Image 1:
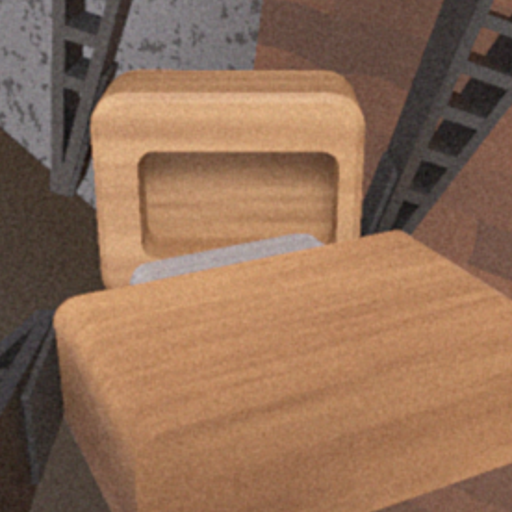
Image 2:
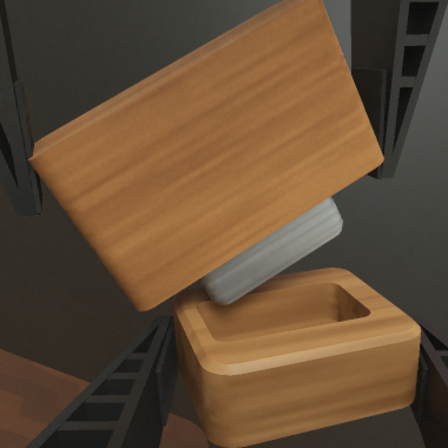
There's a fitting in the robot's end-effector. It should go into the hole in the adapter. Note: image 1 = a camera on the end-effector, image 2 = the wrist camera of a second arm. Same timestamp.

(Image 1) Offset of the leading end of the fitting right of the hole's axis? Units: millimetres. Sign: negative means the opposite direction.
-1.3
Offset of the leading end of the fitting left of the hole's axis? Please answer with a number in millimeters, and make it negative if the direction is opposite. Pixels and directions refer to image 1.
1.3
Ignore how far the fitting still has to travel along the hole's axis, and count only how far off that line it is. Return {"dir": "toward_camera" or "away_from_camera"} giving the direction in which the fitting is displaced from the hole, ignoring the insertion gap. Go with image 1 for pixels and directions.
{"dir": "away_from_camera"}
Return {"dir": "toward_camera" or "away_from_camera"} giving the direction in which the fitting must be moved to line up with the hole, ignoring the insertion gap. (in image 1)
{"dir": "toward_camera"}
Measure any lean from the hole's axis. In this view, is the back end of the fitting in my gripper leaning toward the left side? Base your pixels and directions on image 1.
No
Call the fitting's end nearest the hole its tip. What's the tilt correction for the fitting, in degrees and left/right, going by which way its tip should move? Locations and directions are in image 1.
26.1° right
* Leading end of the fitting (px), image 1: [223, 297]
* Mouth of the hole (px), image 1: [238, 206]
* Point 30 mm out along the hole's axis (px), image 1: [233, 293]
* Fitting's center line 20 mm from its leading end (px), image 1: [281, 357]
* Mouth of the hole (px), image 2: [281, 308]
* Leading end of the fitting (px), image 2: [270, 255]
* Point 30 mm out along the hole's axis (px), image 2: [280, 158]
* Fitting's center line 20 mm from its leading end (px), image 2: [227, 176]
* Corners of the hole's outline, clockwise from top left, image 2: [193, 303], [334, 280], [375, 315], [216, 344]
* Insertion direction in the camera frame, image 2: [0.02, 0.93, 0.37]
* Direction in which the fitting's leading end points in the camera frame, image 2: [0.43, 0.77, 0.46]
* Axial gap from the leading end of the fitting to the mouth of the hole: 6.8 mm
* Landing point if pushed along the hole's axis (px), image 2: [271, 283]
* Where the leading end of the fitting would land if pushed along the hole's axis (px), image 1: [225, 278]
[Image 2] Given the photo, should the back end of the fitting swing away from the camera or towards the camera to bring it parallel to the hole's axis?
Away
